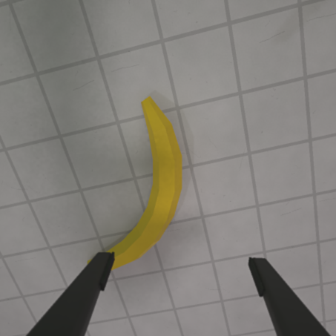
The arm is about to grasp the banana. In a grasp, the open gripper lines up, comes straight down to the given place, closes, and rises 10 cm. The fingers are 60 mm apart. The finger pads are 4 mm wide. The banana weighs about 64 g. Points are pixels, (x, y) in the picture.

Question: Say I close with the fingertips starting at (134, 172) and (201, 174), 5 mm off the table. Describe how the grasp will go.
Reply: It's held firmly, and lifts cleanly.
